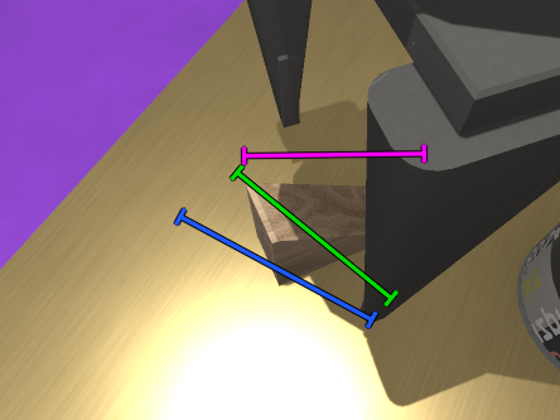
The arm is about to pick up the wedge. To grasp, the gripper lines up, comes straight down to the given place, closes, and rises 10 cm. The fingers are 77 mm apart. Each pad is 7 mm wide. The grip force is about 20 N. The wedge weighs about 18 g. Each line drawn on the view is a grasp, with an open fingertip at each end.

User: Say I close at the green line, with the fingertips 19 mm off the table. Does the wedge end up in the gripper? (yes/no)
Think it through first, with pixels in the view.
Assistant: Open fingertips: (237, 172) and (391, 298)
Way in: clear.
The fingers overlap it by 19 mm from their tips.
Width at the pads: 27 mm
Once gripped, the pads press on it about 20° from head-on.
Weight: about 18 g
Center of mass: (310, 227), 5 mm horizontally from the middle of where it's gripped
The pads can hold that.
Answer: yes
